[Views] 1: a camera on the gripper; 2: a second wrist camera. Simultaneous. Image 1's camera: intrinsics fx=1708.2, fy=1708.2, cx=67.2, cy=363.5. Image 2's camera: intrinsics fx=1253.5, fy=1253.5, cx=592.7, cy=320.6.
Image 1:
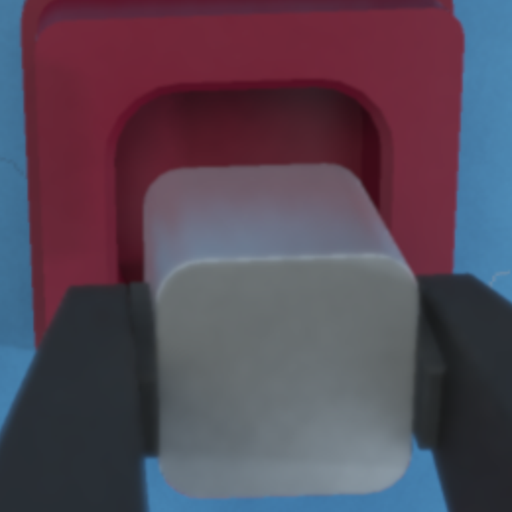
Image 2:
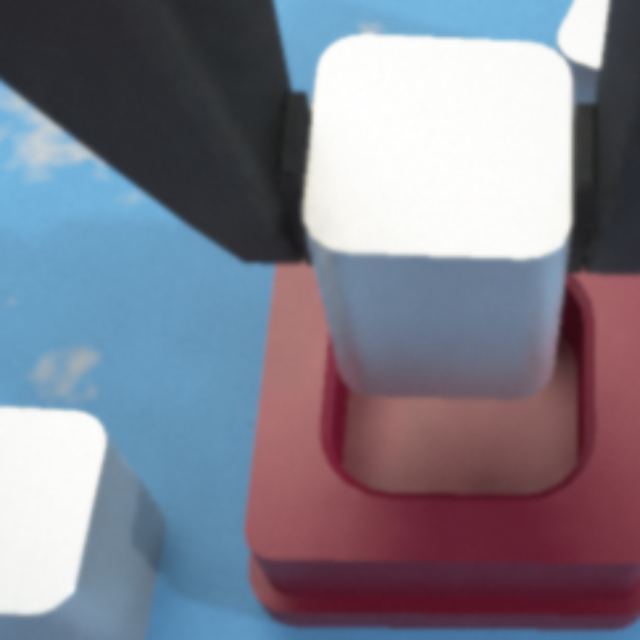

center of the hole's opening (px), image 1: [248, 222]
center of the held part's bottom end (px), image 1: [253, 271]
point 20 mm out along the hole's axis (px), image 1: [267, 281]
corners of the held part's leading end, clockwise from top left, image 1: [142, 169], [365, 162], [359, 369], [146, 375]
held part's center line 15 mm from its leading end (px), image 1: [269, 323]
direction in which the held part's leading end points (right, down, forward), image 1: [0.01, -0.37, 0.93]
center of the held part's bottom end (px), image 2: [449, 302]
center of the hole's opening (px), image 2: [461, 371]
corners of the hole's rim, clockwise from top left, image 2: [345, 258], [584, 266], [586, 492], [324, 487]
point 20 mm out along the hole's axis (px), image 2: [459, 289]
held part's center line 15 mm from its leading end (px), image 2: [445, 227]
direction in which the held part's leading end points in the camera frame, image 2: [-0.08, 0.45, 0.89]
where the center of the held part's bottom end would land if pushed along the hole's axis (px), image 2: [452, 370]
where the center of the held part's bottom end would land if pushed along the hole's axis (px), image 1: [238, 221]
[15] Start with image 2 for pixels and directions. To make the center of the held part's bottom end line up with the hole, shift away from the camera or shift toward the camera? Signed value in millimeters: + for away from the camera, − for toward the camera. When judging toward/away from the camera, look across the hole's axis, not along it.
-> 0
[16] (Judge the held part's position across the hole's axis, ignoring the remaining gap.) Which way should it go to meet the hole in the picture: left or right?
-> Right
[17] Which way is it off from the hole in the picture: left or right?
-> Left
